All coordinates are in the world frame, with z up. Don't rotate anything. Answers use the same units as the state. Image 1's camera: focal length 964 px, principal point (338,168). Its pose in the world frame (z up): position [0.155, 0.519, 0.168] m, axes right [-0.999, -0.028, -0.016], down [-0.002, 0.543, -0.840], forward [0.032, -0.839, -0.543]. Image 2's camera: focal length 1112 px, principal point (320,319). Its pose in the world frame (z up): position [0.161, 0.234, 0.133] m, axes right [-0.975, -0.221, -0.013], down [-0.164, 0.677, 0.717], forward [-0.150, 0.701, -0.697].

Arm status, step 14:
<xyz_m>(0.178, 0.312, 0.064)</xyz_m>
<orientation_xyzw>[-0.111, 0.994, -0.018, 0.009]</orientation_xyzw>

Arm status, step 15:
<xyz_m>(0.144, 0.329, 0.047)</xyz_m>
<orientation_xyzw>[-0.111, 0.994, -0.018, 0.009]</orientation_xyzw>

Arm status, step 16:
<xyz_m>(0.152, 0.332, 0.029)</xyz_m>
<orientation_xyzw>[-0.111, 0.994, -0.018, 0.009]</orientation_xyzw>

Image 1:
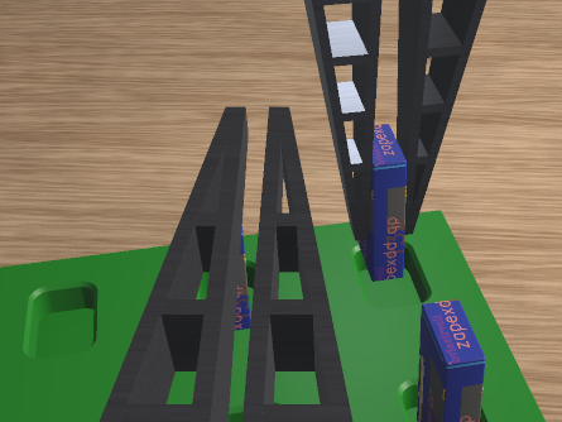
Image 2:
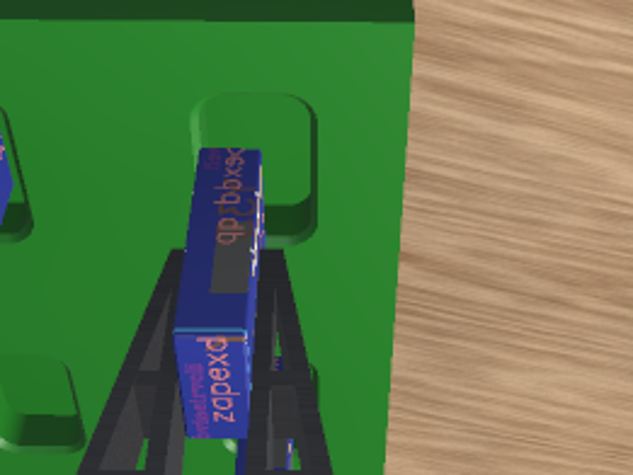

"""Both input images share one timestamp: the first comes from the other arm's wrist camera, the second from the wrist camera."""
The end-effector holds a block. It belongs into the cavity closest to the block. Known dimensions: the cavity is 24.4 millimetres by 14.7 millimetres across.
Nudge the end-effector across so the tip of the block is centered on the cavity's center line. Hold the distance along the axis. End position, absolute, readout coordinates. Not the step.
(0.149, 0.331, 0.029)
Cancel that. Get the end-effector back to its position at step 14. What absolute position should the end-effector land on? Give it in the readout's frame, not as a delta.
(0.178, 0.312, 0.064)
